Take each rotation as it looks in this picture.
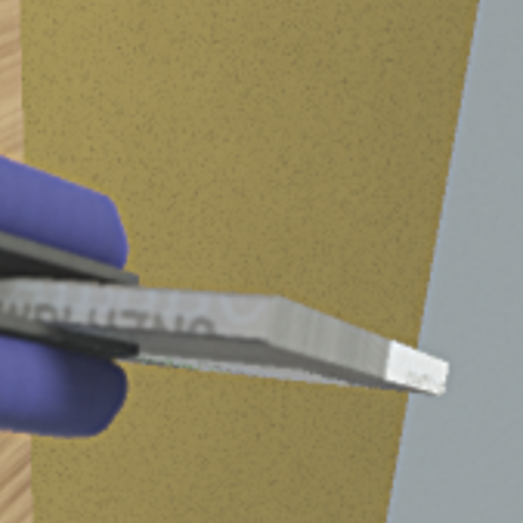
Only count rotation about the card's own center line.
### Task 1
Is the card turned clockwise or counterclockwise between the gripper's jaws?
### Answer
clockwise
